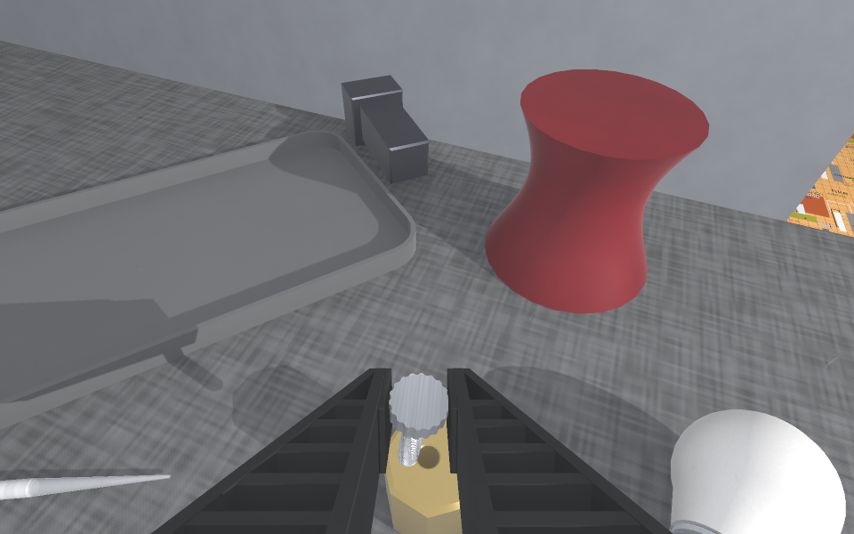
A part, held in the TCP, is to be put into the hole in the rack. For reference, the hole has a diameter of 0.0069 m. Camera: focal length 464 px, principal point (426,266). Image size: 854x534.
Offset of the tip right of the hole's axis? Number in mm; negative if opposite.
-6.0
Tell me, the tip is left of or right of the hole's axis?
Left
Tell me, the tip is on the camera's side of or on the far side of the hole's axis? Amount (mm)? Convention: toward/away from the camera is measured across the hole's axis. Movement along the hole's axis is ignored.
3.3 mm to the camera's side
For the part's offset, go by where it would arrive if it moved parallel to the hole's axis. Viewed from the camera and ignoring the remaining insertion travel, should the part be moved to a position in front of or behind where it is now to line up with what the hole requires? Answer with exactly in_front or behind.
behind
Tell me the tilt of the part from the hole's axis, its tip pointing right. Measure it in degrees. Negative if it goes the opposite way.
-5
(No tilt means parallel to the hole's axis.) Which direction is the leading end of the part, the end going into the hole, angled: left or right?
left
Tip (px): (407,456)
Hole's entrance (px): (428,456)
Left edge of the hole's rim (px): (416,456)
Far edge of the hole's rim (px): (428,445)
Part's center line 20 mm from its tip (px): (414,426)
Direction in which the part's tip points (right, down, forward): [-0.11, 0.68, 0.72]
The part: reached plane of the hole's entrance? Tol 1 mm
No
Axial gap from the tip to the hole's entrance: 8.1 mm
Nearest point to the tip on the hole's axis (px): (428,445)
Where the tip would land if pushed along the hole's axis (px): (407,467)
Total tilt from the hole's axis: 5°
